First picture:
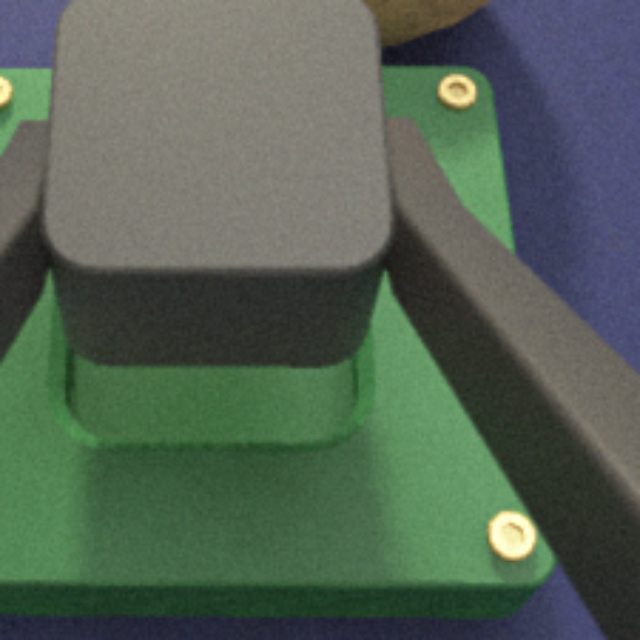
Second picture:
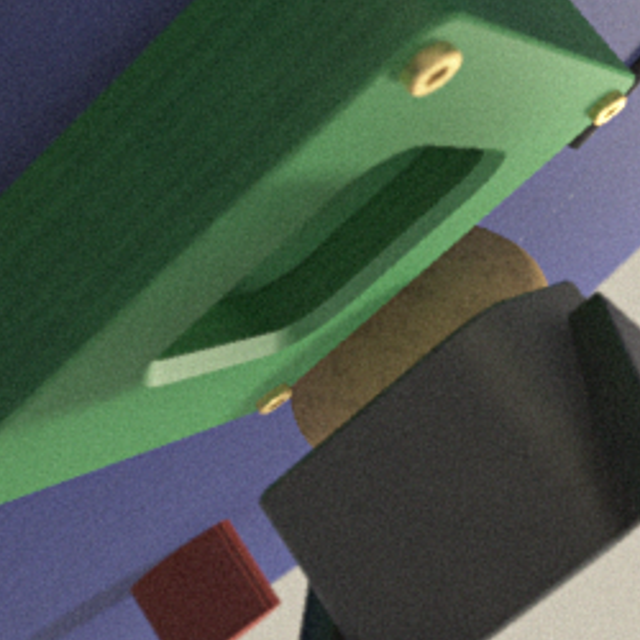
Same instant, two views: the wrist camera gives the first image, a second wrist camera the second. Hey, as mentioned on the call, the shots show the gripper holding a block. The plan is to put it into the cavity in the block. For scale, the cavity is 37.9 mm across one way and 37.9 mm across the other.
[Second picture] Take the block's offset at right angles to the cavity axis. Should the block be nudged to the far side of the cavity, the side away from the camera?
No

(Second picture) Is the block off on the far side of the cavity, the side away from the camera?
Yes
